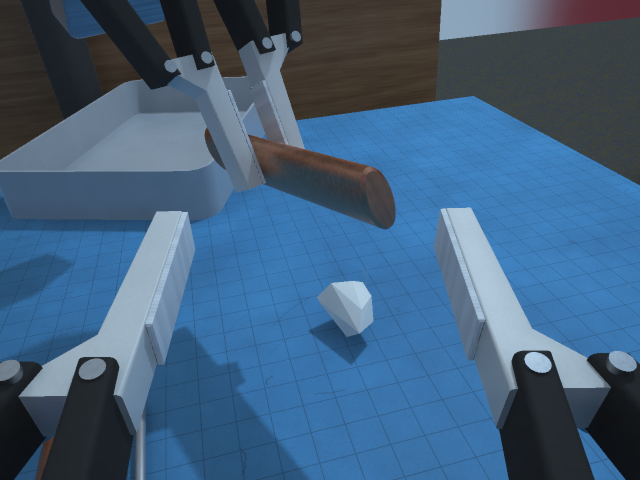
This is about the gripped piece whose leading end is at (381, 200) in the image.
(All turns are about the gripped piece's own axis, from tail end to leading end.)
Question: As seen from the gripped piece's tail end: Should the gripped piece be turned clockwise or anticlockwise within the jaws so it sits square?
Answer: anticlockwise
